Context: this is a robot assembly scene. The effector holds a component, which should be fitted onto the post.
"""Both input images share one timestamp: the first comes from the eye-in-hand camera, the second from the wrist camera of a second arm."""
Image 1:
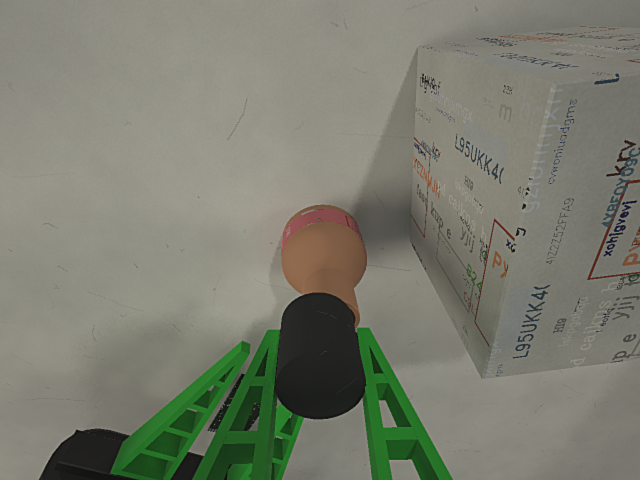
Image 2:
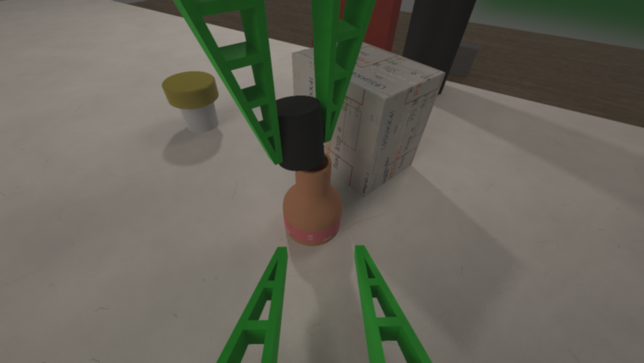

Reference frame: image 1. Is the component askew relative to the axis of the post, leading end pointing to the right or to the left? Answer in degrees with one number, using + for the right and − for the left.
1
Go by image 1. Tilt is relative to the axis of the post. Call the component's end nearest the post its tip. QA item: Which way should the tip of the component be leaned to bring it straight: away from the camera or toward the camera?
The tip should be leaned 10° toward the camera.
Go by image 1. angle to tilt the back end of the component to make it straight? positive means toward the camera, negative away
-10°
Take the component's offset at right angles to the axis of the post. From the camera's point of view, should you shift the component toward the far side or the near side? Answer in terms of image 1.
The far side
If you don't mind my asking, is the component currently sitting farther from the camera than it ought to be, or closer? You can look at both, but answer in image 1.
closer
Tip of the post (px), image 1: (332, 321)
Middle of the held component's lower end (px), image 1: (317, 322)
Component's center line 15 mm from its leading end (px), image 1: (318, 351)
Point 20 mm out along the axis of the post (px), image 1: (339, 367)
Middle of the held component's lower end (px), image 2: (301, 157)
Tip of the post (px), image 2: (313, 161)
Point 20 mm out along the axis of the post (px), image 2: (313, 130)
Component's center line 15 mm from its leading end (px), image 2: (297, 132)
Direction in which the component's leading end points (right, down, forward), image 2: [0.08, 0.79, 0.61]
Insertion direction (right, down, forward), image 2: [-0.03, 0.71, 0.70]
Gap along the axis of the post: 3.1 mm
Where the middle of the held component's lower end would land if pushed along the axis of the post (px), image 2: (301, 162)
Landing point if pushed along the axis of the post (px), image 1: (316, 316)
